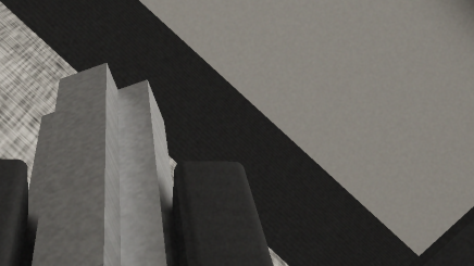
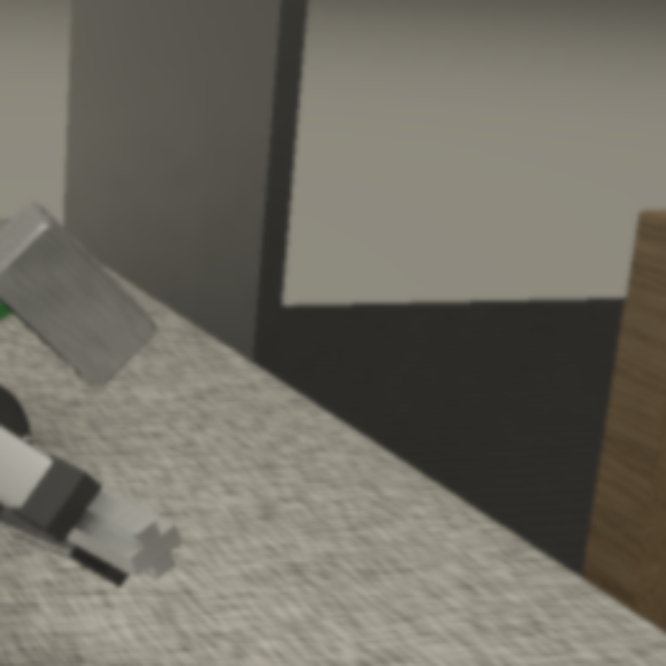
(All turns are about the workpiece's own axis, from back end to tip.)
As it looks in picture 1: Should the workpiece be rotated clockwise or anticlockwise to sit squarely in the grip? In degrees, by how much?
clockwise, 22°
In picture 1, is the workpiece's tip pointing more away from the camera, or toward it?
away
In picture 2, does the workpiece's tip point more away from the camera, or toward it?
toward
